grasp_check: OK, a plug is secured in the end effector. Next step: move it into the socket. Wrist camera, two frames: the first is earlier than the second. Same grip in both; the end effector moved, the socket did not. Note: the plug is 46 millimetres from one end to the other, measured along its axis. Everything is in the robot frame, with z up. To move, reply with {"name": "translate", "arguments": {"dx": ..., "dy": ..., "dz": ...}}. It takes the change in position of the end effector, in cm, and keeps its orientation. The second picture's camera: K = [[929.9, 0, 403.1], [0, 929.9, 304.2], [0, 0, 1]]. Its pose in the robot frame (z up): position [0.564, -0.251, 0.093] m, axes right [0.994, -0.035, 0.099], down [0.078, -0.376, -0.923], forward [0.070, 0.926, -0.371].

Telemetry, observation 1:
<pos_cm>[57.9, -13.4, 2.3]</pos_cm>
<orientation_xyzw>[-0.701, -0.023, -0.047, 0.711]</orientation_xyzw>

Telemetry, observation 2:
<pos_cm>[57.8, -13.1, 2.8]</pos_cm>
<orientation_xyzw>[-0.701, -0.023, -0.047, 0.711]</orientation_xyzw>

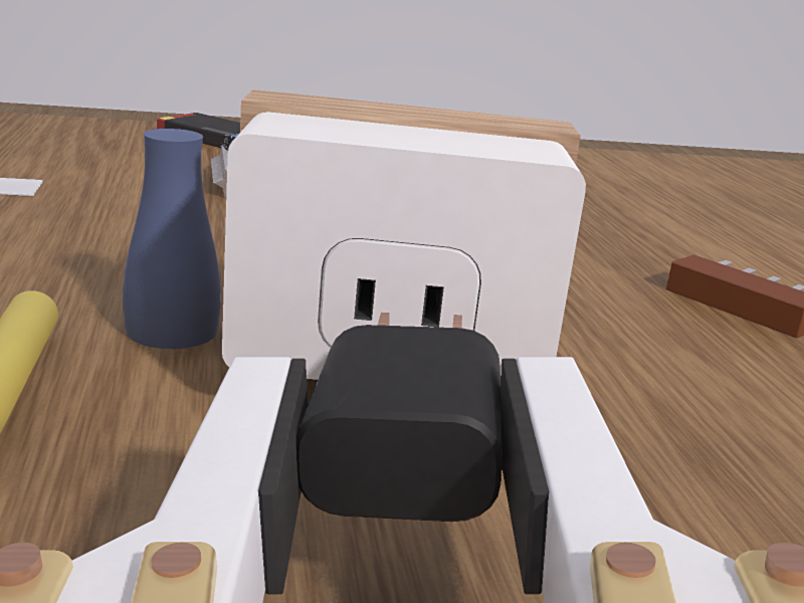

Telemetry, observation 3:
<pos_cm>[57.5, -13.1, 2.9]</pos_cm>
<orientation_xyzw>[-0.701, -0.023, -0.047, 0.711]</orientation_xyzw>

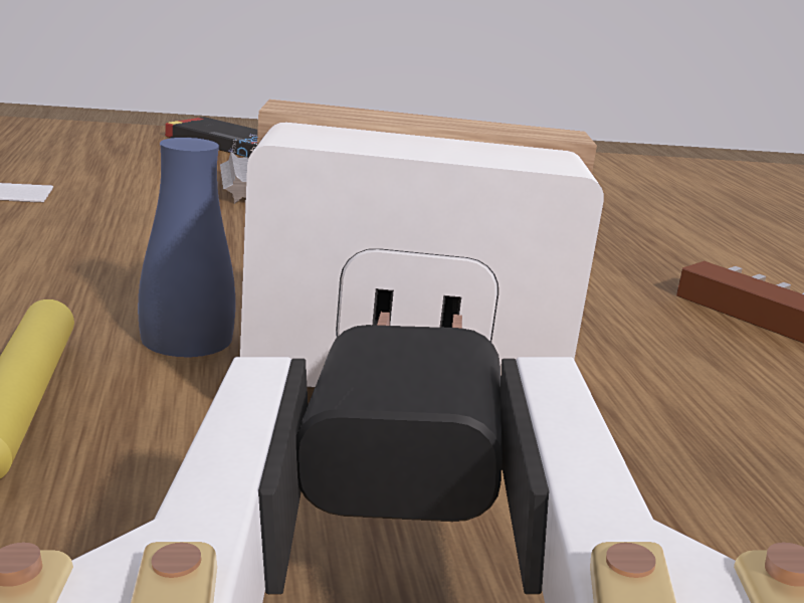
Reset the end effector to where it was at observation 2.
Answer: {"name": "translate", "arguments": {"dx": 0.3, "dy": 0.0, "dz": -0.1}}
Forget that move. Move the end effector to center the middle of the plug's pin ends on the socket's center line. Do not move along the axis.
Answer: {"name": "translate", "arguments": {"dx": -0.1, "dy": 0.0, "dz": -0.2}}
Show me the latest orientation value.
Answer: [-0.701, -0.023, -0.047, 0.711]
